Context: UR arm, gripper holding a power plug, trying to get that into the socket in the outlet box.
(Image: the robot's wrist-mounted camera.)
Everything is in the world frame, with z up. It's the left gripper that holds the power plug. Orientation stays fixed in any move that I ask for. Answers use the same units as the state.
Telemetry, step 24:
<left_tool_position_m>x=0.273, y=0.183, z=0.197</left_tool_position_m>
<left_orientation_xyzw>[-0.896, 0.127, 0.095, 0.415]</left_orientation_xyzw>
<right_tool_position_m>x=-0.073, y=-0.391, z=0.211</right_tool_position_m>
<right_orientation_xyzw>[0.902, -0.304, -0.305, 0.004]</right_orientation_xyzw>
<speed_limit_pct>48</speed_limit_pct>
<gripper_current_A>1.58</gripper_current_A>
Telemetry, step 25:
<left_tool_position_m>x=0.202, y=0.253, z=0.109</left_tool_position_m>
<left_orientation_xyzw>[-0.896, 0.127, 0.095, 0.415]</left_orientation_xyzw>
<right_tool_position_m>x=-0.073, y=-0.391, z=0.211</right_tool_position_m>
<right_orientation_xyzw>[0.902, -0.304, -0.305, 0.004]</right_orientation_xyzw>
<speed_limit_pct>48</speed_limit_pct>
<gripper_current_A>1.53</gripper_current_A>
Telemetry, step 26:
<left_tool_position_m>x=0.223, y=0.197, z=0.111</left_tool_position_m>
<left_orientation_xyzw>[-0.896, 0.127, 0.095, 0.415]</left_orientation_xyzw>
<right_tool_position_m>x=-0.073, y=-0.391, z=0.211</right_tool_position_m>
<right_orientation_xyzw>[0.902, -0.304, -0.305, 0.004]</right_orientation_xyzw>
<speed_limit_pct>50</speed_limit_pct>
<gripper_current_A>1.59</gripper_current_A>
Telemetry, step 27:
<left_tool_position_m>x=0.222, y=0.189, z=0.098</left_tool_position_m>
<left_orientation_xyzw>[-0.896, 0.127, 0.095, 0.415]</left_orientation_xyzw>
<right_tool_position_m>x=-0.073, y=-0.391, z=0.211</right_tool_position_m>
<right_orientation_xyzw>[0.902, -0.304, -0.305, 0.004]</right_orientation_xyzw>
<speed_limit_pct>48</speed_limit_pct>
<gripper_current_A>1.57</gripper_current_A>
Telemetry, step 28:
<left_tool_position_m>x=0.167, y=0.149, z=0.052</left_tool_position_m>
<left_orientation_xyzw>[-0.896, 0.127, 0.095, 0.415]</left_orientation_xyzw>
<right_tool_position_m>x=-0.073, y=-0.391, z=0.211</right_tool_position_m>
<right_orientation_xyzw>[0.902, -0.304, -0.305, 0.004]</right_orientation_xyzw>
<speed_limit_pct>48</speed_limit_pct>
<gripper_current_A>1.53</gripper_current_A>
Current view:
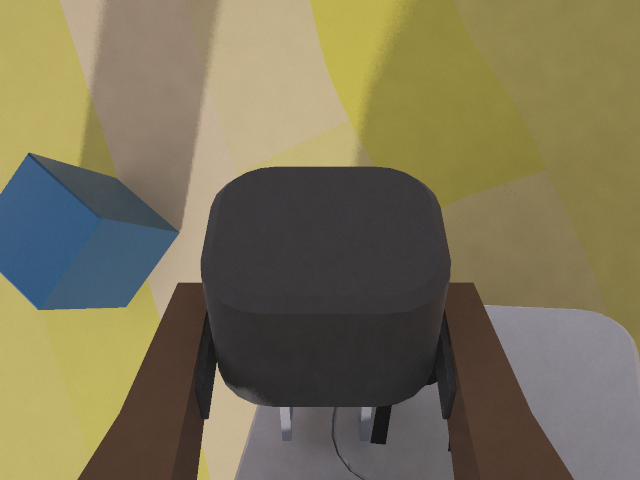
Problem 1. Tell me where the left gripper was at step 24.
x=0.273, y=0.183, z=0.197
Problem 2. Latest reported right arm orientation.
[0.902, -0.304, -0.305, 0.004]
